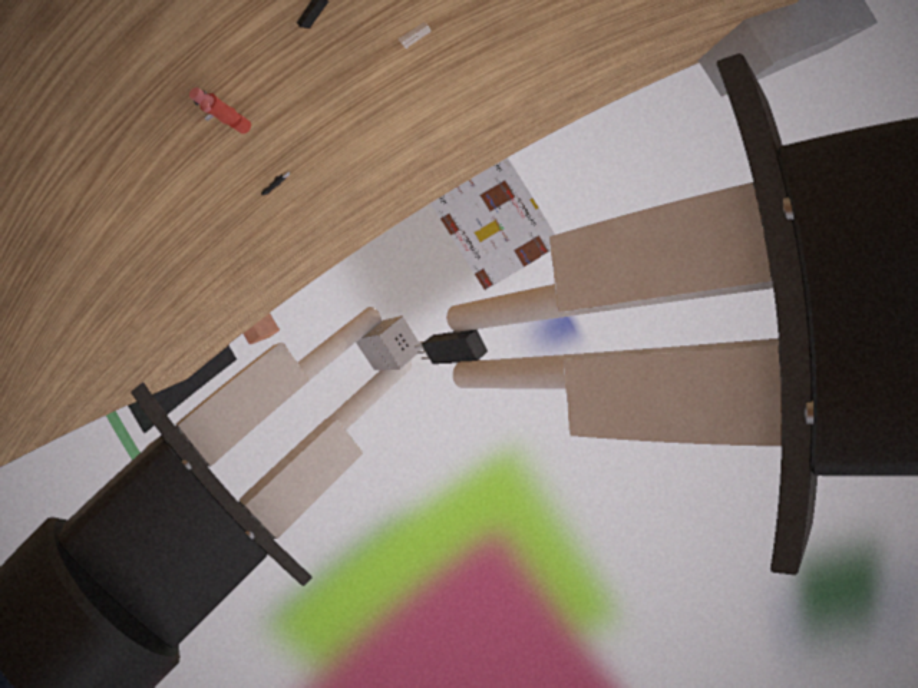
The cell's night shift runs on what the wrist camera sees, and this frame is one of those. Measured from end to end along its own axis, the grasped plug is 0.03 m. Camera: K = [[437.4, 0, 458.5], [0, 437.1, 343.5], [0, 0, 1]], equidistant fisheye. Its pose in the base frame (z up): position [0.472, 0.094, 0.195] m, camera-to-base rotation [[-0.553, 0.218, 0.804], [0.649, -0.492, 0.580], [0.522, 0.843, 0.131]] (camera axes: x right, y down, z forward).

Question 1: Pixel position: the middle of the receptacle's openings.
(401, 342)
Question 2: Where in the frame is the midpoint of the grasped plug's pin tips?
(420, 350)
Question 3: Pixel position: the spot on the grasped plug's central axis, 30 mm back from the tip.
(476, 345)
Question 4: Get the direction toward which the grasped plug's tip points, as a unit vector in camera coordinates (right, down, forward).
[-0.63, 0.07, 0.77]
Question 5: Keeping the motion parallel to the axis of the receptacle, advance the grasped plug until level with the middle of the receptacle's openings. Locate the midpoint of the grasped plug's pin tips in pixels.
(387, 354)
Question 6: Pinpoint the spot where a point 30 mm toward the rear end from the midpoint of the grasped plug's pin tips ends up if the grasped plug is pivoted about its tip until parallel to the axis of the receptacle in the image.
(476, 345)
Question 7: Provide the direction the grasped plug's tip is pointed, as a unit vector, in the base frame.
[0.99, 0.00, -0.17]
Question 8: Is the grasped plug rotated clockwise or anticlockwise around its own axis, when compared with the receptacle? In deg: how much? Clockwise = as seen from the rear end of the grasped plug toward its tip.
Hard to tell from this view: probably between 11 degrees clockwise and 18 degrees anticlockwise. I'd look again from closer, or from another side.
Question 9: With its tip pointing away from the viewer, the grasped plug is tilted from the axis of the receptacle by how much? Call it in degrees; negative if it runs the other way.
0
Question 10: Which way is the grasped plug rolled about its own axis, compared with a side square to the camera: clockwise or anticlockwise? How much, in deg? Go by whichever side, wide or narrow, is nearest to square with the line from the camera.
Unclear from this view: probably between 6 degrees anticlockwise and 35 degrees anticlockwise. I'd look again from closer, or from another side.
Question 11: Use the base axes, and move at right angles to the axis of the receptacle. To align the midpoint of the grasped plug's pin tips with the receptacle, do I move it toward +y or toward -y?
+y
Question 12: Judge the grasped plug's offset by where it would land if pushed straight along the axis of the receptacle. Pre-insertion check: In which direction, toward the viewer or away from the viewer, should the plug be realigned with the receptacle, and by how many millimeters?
Away from the viewer, 8 mm
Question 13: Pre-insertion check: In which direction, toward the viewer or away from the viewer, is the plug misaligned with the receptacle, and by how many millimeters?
Toward the viewer, 8 mm
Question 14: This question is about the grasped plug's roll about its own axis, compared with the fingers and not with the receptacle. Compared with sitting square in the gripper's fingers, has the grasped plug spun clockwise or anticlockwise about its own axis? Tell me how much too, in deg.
Hard to tell from this view: probably between 11 degrees anticlockwise and 40 degrees anticlockwise. A closer look or another angle would help.
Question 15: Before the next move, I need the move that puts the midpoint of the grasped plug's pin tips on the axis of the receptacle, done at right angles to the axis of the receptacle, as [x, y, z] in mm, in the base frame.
[-0.1, 8.8, -0.7]
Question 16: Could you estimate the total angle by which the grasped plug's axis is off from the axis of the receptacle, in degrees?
0 degrees
